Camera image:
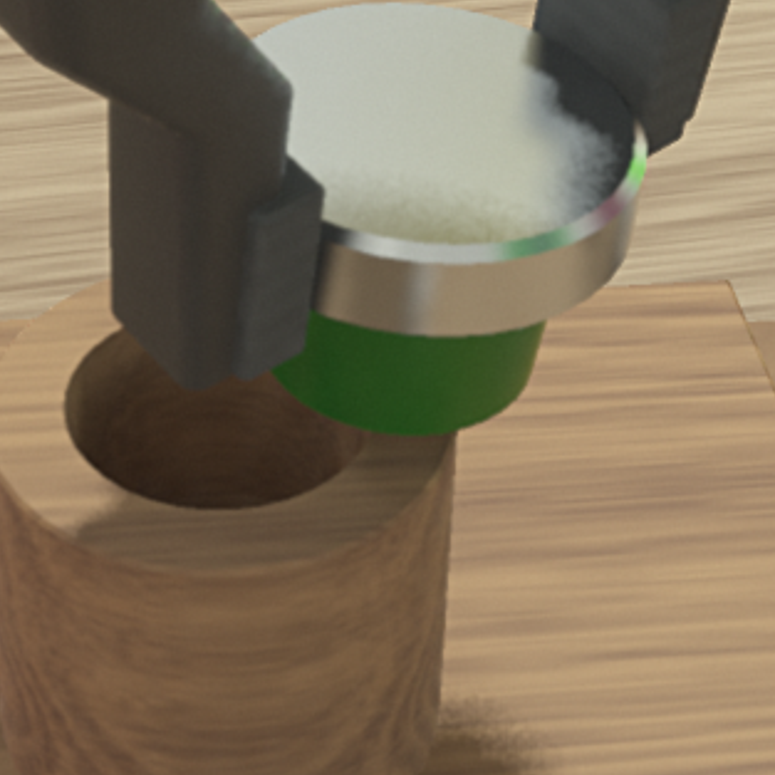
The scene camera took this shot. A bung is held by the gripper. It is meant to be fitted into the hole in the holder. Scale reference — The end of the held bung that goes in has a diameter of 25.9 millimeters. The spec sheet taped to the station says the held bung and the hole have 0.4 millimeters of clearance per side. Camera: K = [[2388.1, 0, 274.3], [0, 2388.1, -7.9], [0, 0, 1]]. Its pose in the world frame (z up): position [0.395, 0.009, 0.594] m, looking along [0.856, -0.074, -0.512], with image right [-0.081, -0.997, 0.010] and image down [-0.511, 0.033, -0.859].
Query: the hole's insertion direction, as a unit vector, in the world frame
[0.00, 0.00, -1.00]

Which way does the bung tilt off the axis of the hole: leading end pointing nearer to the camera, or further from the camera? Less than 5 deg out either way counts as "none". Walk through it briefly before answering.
If it were straight, the bung would be seen about 51° from end-on
It's seen about 51° from end-on
Its top leans 51 - 51 = 0°
Answer: none

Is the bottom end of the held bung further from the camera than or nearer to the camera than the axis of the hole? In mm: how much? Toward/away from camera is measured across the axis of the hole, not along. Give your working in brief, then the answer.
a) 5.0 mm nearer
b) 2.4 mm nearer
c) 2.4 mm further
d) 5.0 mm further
Leading end at (396, 341), hole at (219, 401)
Gap along the axis ≈ 2.9 mm
Pushed straight in, it lands at (395, 368)
Its miss has a component of 38.0 px further from the camera
Scale that way ≈ 7.58 px/mm
Offset = 38.0 / 7.58 = 5.0 mm
Answer: d

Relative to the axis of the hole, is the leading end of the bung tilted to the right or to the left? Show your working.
Leading end at (396, 341)
20 mm back along its center line: (420, 152)
If it were straight, that would be at (405, 150)
The difference has a component of 15.1 px to the right
At about 12.2 px/mm, that's 15.1 / 12.2 = 1.2 mm
Its top leans asin(1.2 / 20) = 3° that way, so its leading end points to the left
Answer: left

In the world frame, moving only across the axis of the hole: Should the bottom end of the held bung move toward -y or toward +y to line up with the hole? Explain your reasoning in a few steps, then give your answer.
Move to the right ≈ -15.0 mm, along [-0.11, -0.99, 0.00]
Move further from the camera ≈ -5.0 mm, along [0.99, -0.11, 0.00]
y: -15.0 × -0.99 + -5.0 × -0.11 = 15.4 mm
Answer: +y

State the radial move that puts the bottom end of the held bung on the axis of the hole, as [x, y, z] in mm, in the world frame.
[-3.4, 15.5, 0.0]

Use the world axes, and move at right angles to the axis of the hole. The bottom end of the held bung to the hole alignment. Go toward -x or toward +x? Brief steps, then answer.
Move to the right ≈ -15.0 mm, along [-0.11, -0.99, 0.00]
Move further from the camera ≈ -5.0 mm, along [0.99, -0.11, 0.00]
x: -15.0 × -0.11 + -5.0 × 0.99 = -3.3 mm
Answer: -x

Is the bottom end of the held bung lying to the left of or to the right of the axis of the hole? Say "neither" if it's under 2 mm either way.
right

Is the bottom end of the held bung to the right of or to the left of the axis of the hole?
right

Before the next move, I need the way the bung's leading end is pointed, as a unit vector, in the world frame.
[0.02, 0.06, -1.00]
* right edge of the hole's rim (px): (376, 405)
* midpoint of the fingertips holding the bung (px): (420, 202)
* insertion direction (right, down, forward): [-0.01, 0.86, 0.51]
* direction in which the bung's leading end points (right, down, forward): [-0.07, 0.85, 0.52]
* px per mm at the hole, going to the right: 11.7
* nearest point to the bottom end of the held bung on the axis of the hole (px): (219, 374)
